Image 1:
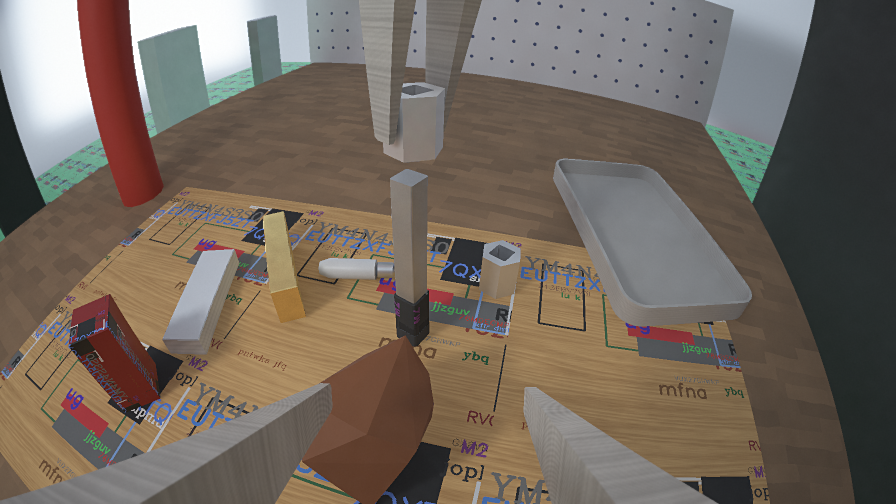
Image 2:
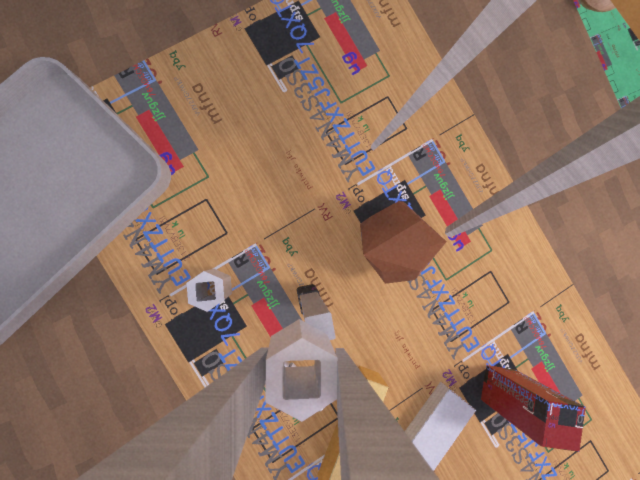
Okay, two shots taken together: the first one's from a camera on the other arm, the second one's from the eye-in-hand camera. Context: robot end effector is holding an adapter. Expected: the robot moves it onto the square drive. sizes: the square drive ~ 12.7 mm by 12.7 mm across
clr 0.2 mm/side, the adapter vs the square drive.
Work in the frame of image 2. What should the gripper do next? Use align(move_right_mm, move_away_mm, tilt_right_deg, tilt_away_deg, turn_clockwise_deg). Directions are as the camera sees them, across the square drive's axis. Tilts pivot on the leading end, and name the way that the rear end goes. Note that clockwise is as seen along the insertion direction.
align(11.3, -5.5, 0, 0, -11)
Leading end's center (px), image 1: [413, 150]
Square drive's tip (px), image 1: [408, 177]
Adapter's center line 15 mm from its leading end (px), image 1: [413, 120]
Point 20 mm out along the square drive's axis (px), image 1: [408, 136]
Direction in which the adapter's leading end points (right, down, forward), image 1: [-0.04, 0.78, 0.62]
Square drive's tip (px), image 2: [320, 328]
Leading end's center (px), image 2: [299, 351]
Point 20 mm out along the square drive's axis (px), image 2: [324, 341]
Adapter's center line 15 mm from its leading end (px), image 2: [300, 364]
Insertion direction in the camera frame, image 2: [-0.10, 0.03, 0.99]
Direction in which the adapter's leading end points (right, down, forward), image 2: [-0.10, 0.03, 0.99]
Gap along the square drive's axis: 7.6 mm
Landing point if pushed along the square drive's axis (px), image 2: [298, 346]
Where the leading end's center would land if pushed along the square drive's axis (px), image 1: [413, 165]

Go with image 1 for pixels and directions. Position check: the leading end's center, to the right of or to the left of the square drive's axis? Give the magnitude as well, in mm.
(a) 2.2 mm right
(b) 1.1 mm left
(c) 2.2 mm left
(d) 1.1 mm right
a

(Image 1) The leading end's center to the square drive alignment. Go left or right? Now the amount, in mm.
2.2 mm left
